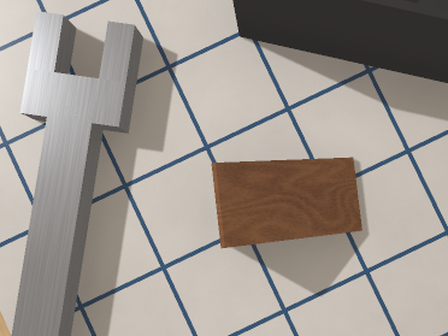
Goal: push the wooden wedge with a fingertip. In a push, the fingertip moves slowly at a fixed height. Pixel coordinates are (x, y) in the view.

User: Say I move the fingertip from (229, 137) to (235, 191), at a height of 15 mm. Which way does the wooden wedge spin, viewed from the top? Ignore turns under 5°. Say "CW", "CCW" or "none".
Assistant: CCW
